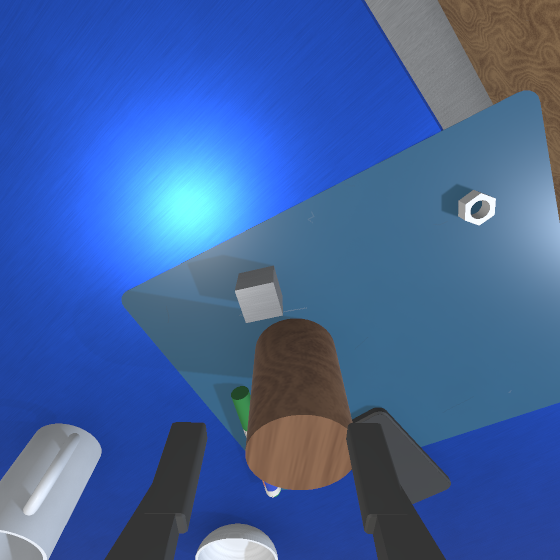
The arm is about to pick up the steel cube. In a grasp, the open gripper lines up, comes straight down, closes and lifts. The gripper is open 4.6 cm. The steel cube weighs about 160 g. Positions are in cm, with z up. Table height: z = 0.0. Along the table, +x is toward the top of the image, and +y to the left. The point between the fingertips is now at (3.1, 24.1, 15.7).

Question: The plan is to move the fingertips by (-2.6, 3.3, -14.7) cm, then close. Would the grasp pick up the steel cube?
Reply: No

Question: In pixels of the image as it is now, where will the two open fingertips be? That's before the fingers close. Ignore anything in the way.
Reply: (202, 288) and (264, 289)

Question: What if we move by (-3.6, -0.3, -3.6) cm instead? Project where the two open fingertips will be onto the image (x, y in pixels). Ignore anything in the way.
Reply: (234, 419) and (333, 419)

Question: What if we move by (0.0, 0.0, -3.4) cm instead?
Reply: (221, 362) and (332, 363)

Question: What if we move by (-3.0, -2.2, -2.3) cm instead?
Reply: (275, 434) and (383, 434)

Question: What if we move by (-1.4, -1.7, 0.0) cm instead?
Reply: (261, 459) and (393, 460)

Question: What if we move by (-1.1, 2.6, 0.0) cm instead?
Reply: (134, 452) and (268, 453)

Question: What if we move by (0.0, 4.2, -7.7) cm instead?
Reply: (154, 307) and (241, 308)

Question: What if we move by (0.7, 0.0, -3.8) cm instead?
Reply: (222, 341) and (332, 342)
